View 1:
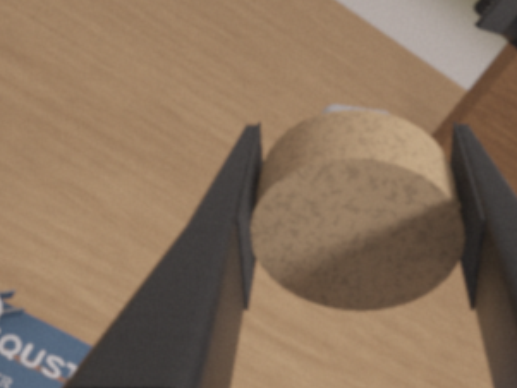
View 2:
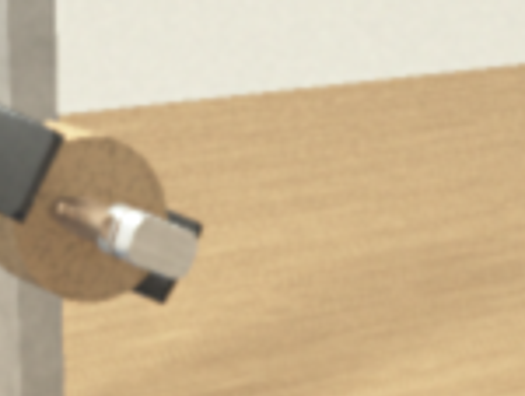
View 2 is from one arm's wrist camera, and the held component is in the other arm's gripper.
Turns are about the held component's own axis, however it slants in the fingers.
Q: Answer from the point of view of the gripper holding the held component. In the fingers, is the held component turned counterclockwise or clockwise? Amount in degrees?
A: Clockwise, 8°
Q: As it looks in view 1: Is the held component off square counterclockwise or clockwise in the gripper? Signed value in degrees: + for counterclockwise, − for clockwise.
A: -8
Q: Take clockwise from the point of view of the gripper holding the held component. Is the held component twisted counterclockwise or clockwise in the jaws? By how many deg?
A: Clockwise, 8°
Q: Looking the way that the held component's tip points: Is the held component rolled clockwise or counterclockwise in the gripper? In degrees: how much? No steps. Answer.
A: Clockwise, 8°
